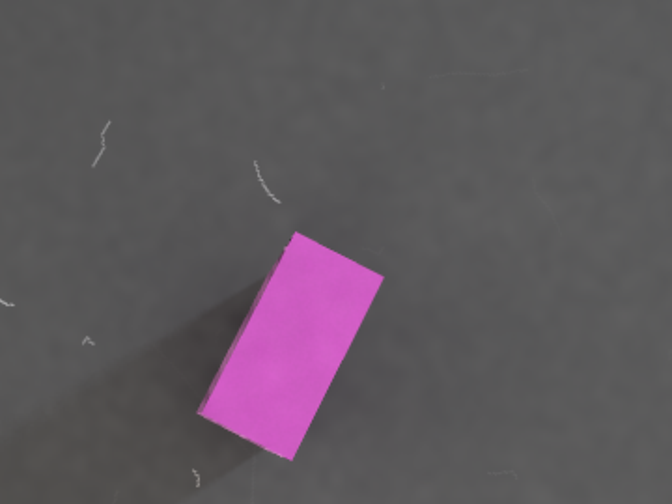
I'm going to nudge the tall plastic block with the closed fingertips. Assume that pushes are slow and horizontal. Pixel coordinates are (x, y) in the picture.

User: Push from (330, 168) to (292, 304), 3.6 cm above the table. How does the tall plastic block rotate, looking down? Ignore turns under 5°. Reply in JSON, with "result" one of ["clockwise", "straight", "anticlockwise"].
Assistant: {"result": "straight"}
